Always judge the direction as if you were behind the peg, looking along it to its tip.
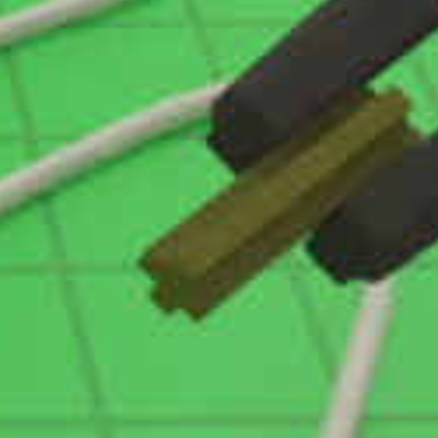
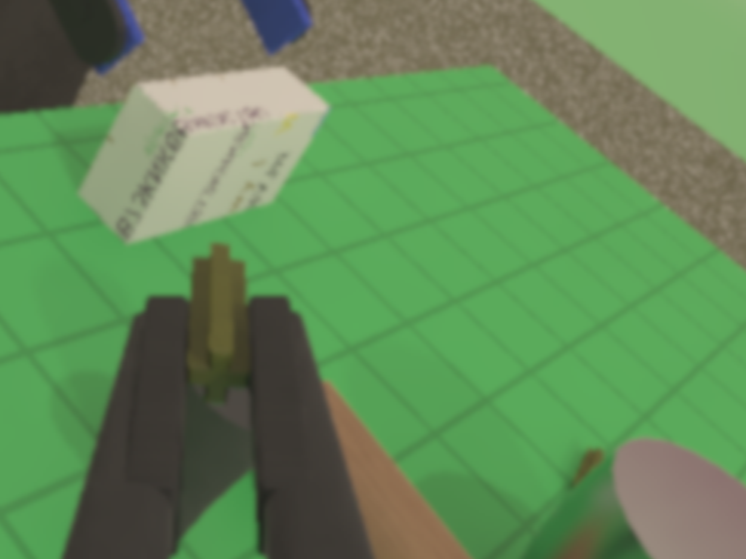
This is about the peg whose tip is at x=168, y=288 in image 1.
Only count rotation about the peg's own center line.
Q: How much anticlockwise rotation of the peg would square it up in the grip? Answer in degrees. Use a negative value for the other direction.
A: 6
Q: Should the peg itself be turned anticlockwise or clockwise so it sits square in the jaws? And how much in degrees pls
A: Anticlockwise, 6°
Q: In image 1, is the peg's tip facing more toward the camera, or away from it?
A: Toward
